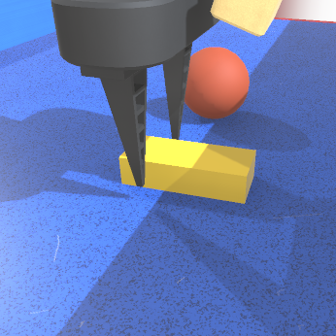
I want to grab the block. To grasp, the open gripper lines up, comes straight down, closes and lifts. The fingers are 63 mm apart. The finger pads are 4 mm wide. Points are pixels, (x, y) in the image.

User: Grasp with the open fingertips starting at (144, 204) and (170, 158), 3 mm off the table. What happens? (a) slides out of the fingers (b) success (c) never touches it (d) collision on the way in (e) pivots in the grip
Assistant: b
